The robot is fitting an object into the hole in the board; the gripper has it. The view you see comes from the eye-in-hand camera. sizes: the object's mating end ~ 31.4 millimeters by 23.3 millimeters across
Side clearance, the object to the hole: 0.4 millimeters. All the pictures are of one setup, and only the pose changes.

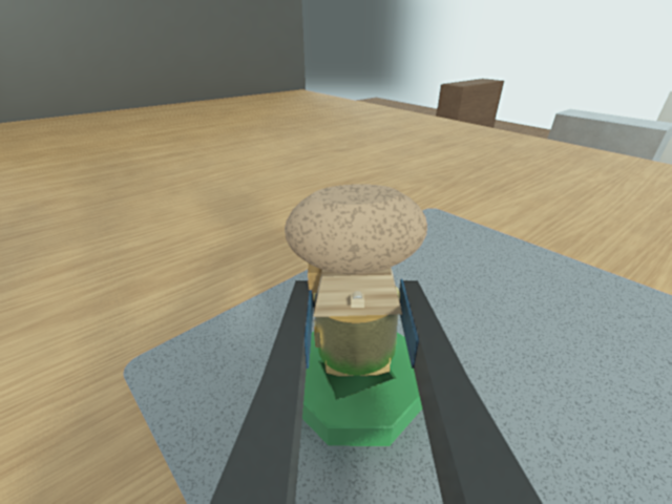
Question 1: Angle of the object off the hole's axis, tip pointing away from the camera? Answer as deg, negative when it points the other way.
1

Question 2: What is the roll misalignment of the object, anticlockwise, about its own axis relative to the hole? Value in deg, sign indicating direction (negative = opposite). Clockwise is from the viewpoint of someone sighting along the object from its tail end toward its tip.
-22
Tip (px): (356, 364)

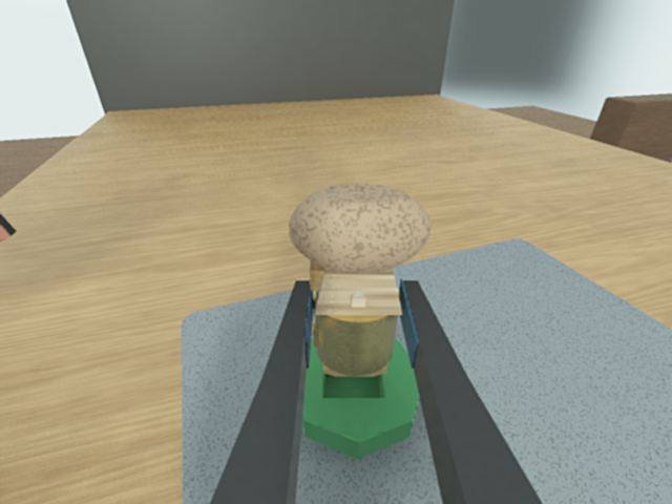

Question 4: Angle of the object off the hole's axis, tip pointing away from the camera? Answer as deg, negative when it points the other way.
0

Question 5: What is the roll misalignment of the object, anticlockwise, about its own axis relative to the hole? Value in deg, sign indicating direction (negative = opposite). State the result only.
0
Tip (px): (353, 365)

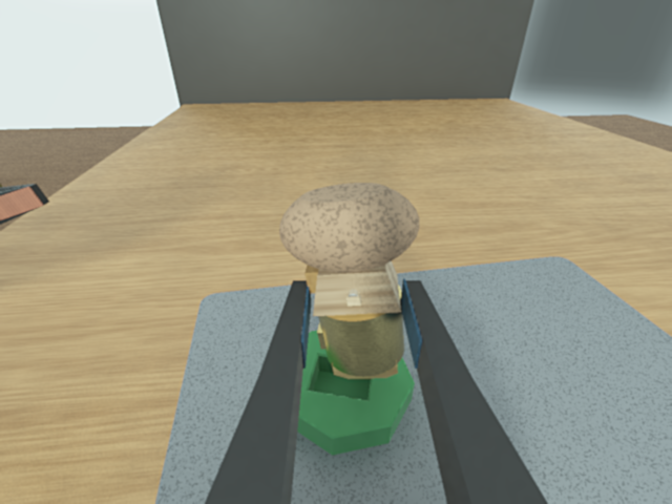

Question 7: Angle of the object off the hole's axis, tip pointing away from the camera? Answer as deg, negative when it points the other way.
-1

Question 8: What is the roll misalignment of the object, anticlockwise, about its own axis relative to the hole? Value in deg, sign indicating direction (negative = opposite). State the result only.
6
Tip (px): (367, 367)

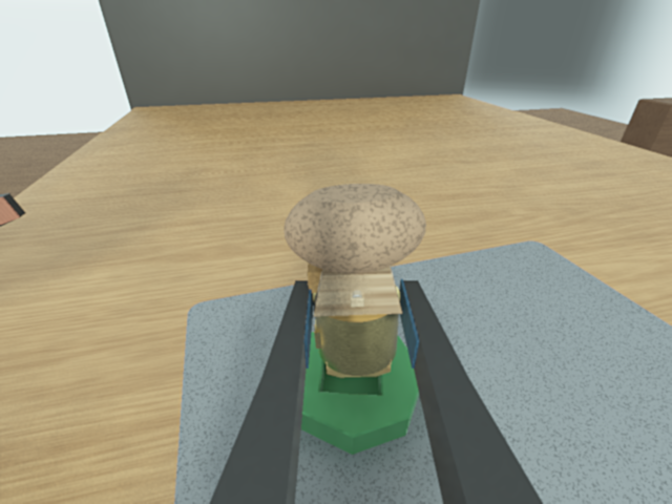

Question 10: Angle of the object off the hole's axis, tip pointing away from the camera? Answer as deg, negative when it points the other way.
0

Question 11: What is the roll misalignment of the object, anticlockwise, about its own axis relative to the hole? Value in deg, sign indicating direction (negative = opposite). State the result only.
4
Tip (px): (357, 365)

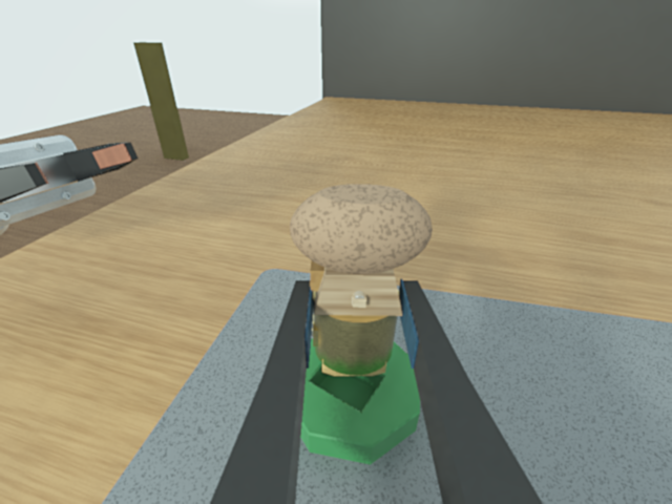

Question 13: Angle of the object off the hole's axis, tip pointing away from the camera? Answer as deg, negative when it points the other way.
1

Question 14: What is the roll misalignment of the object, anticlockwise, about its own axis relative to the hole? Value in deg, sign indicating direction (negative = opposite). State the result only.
34
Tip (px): (352, 364)

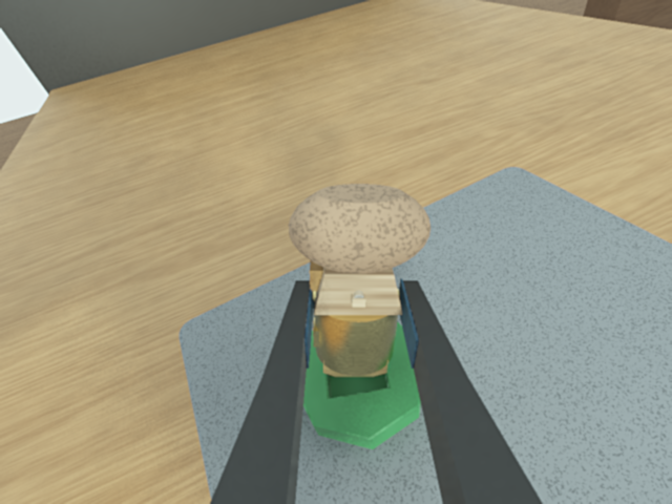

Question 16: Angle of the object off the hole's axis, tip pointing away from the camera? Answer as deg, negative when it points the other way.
-10

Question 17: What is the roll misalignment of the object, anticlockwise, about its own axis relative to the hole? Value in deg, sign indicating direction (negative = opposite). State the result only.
-6
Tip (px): (353, 365)

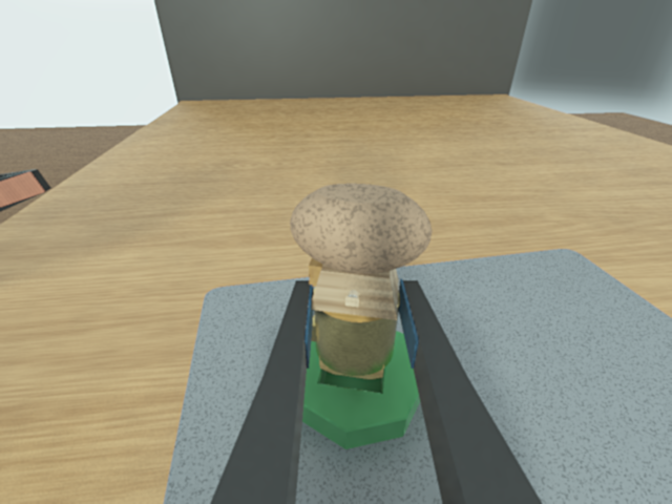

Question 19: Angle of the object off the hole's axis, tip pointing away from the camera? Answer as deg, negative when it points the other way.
0

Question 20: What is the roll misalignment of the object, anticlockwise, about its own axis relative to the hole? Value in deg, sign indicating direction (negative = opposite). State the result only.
0
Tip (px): (353, 365)
